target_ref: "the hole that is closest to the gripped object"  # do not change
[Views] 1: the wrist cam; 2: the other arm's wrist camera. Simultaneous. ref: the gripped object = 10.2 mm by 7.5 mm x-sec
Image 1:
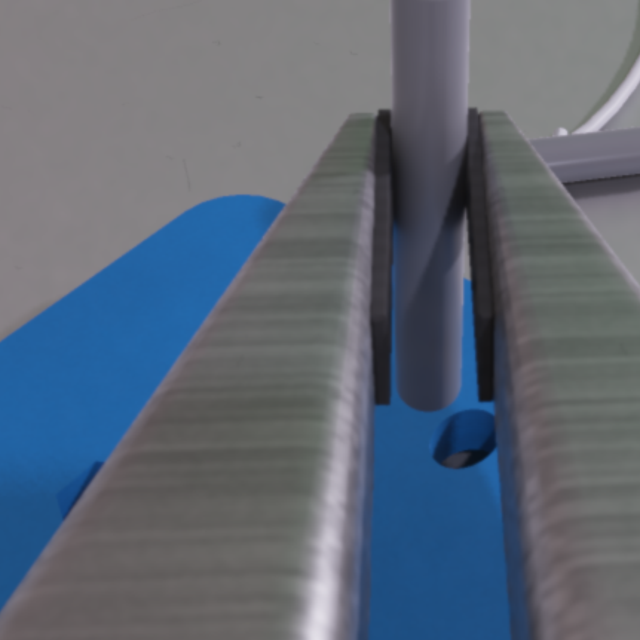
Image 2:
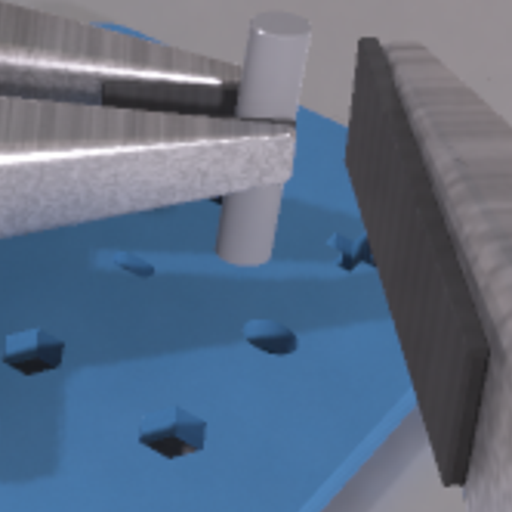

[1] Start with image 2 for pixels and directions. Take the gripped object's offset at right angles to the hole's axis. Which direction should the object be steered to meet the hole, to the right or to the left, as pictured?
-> It should be steered to the right.
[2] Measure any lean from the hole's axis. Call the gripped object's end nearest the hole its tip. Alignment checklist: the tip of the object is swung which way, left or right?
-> left
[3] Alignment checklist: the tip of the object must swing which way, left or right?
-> right
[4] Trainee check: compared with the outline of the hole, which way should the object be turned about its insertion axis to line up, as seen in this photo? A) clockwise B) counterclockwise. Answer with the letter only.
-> A
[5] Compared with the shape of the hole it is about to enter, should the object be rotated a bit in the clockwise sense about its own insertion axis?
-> Yes
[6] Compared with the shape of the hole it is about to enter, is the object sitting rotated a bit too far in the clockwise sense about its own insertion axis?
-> No
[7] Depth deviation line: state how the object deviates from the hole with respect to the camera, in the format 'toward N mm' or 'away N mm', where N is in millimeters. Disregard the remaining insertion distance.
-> away 3.9 mm
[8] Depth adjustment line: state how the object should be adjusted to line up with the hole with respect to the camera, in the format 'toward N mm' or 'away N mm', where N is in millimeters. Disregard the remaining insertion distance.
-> toward 3.9 mm
